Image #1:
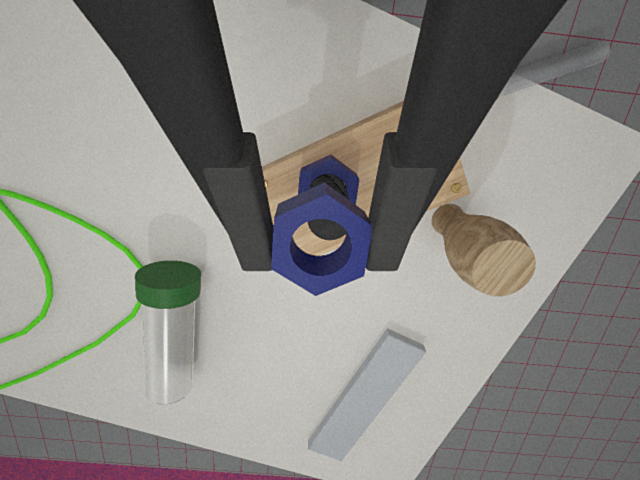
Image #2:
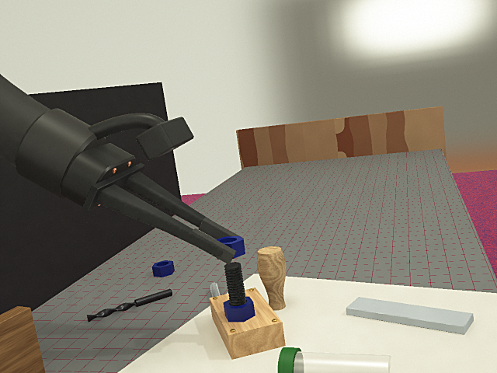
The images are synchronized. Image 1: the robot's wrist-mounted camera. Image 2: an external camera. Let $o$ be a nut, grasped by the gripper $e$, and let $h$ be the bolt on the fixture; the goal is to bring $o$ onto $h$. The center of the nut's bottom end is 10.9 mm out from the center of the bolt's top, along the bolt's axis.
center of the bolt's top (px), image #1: (330, 219)
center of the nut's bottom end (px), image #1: (319, 230)
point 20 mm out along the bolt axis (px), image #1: (332, 241)
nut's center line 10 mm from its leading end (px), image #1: (320, 243)
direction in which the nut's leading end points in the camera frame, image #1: [-0.04, -0.37, 0.93]
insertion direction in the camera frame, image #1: [0.00, -0.36, 0.93]
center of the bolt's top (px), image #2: (232, 264)
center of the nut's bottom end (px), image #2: (229, 254)
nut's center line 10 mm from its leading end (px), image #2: (228, 244)
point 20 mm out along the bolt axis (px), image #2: (229, 243)
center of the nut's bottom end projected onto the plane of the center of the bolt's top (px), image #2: (231, 266)
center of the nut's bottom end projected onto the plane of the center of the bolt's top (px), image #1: (319, 219)

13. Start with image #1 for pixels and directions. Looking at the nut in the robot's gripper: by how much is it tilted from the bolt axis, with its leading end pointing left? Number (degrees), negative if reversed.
2.1

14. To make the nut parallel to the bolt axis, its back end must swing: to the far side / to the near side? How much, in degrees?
0.6° to the near side
